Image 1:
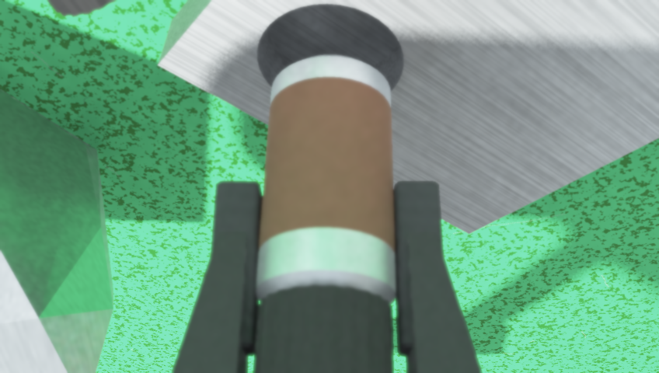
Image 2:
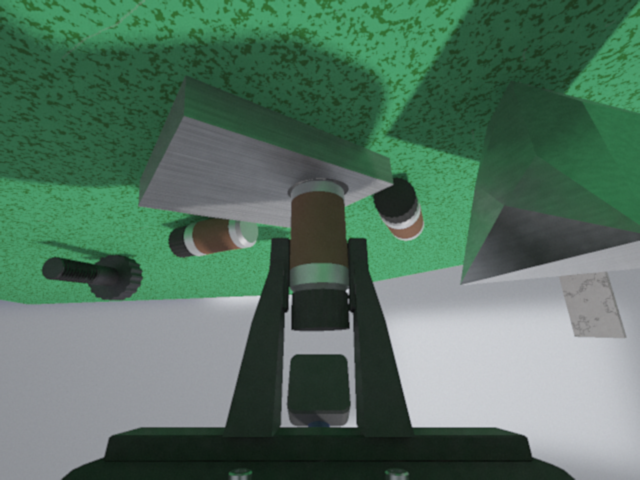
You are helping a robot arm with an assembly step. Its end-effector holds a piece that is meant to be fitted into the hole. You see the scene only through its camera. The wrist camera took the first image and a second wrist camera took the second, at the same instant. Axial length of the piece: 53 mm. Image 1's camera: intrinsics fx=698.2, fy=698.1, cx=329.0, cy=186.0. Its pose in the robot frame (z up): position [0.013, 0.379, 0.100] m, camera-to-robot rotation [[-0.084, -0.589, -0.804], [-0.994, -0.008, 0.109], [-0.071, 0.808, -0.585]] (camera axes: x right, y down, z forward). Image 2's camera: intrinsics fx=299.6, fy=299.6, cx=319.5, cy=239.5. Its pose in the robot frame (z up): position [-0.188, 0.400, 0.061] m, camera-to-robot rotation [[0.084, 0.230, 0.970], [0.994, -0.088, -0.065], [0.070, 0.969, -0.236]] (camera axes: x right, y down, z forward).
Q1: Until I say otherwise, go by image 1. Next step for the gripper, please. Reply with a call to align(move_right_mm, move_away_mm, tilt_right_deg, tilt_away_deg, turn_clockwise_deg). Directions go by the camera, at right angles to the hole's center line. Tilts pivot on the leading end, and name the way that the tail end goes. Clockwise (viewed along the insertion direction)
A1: align(-0.6, -4.5, -3, -6, 0)
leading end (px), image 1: (331, 85)
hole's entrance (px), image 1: (330, 62)
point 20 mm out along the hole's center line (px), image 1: (321, 152)
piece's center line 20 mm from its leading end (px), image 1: (328, 183)
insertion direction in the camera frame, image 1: [0.07, -0.81, 0.58]
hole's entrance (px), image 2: (318, 191)
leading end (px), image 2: (317, 190)
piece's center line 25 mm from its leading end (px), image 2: (318, 249)
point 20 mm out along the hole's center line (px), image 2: (321, 238)
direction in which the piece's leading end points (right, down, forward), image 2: [-0.02, -0.94, 0.34]
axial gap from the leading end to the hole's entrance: 1.2 mm
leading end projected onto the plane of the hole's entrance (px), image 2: (317, 187)
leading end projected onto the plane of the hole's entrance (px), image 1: (331, 81)
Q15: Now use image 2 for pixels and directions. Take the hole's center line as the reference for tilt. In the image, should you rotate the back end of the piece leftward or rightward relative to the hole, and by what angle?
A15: Rightward, 3°
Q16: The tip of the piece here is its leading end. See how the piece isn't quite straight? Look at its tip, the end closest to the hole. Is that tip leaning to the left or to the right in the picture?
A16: Right
